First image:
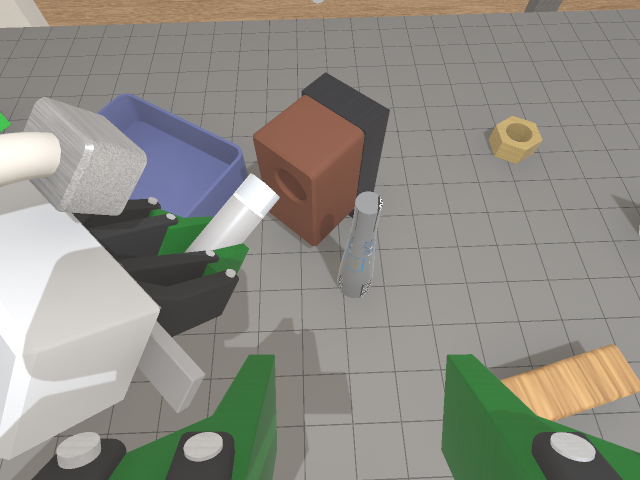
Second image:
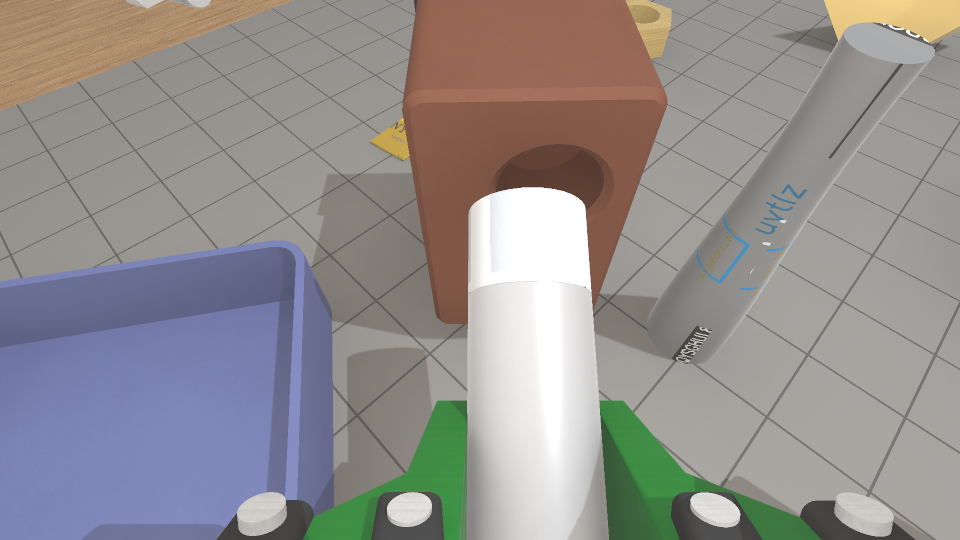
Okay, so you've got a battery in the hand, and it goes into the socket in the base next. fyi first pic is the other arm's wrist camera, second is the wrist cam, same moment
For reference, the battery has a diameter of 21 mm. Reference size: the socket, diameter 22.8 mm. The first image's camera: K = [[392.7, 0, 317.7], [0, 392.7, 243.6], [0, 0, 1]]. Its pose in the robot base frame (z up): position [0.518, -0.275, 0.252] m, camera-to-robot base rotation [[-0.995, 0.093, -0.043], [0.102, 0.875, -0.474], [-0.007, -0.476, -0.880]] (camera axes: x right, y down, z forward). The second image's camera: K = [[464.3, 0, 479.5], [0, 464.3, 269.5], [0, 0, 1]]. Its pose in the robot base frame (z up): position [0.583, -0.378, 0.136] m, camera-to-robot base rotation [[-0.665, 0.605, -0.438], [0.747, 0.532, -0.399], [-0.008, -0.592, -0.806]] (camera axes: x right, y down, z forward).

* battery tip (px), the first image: (265, 185)
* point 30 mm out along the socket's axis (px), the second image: (568, 317)

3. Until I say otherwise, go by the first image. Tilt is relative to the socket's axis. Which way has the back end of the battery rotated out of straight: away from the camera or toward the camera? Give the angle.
Away from the camera, 17°

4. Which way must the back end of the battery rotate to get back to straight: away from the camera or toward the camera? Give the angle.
Toward the camera, 17°

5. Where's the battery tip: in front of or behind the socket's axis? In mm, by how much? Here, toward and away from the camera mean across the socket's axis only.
in front, 3 mm

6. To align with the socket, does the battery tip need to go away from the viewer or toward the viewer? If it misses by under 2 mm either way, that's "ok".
away
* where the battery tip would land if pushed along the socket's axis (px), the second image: (521, 166)
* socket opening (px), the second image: (550, 194)
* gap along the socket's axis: 12 mm
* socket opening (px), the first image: (290, 186)
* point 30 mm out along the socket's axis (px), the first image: (253, 219)
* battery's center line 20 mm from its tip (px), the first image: (242, 212)
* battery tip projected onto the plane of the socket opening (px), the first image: (281, 172)
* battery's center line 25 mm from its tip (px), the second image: (530, 350)
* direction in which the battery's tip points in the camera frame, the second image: [0.00, -0.96, 0.29]

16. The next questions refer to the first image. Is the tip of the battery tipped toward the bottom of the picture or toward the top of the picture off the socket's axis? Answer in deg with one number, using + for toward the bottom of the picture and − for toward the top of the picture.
-9

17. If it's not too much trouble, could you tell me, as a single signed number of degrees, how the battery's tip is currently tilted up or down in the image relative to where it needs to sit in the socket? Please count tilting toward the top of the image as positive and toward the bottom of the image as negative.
+9°
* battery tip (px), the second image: (526, 212)

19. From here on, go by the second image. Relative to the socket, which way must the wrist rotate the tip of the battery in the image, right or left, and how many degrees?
Left, 4 degrees
